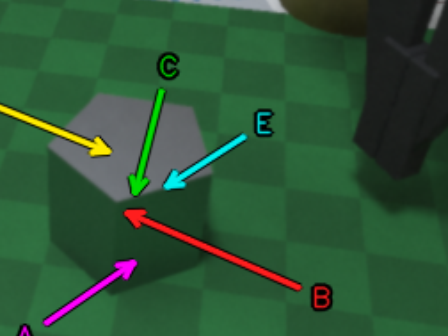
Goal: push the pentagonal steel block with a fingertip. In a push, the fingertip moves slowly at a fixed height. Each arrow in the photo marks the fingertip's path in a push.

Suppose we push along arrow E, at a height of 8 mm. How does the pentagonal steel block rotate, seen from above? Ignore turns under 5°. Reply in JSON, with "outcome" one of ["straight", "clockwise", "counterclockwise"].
{"outcome": "straight"}
